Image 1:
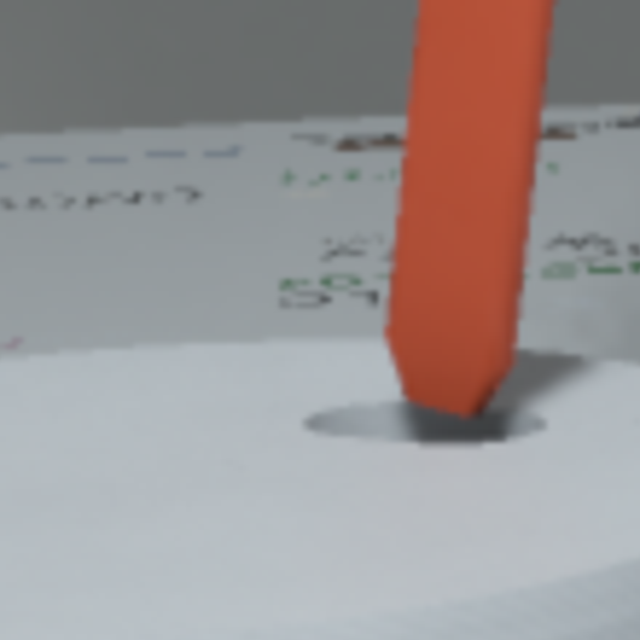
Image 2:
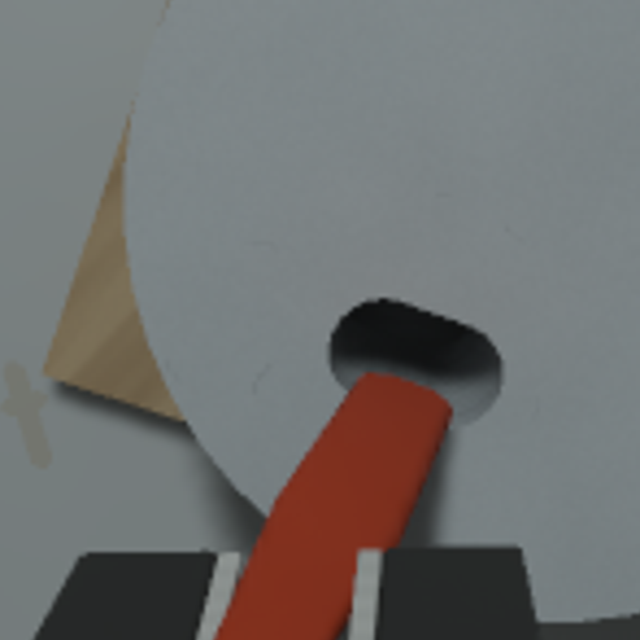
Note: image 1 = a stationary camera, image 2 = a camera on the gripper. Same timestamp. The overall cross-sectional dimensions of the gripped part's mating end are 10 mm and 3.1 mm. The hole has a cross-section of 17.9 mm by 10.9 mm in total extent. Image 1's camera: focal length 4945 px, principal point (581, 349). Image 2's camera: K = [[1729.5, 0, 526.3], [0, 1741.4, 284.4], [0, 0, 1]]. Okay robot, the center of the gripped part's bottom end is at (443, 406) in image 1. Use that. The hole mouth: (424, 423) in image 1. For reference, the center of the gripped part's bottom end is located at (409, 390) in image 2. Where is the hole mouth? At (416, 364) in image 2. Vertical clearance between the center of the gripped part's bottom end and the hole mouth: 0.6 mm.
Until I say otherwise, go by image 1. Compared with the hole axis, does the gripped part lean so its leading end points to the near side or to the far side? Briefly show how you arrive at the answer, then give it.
If it were straight, the gripped part would be seen about 78° from end-on
It's seen about 75° from end-on
Its back end leans 78 - 75 = 3° to the near side, so its leading end points to the far side
Answer: far side
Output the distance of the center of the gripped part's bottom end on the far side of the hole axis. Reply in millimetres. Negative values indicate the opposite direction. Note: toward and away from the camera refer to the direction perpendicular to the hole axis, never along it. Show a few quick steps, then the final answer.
Image 1: leading end at (443, 406), hole at (424, 423)
Image 2: leading end at (409, 390), hole at (416, 364)
Let g be the gap along the axis, d the offset away from image 1's camera, and s the offset to the right in image 1
s ≈ 1.3 mm
In image 1 it looks 1.1 mm out along the axis: 0.98 g + 0.21 d = 1.1
In image 2 it looks 2.5 mm out along the axis: 0.25 g + 0.96 d + 0.12 s = 2.5
Solving: g = 0.6 mm, d = 2.3 mm
Answer: 2.3
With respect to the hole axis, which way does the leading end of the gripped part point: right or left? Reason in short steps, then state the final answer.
Leading end at (443, 406)
20 mm back along its center line: (473, 123)
If it were straight, that would be at (428, 119)
The difference has a component of 44.7 px right
At about 14.7 px/mm, that's 44.7 / 14.7 = 3.0 mm
Its back end leans asin(3.0 / 20) = 9° that way, so its leading end points left
Answer: left
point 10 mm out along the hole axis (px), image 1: (416, 280)
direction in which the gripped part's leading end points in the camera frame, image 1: [-0.11, 0.96, 0.25]
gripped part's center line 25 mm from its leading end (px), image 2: (370, 461)
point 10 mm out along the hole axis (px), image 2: (419, 390)
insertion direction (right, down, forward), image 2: [-0.10, -0.20, 0.97]
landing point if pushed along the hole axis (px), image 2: (409, 389)
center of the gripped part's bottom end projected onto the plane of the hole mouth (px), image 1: (443, 415)
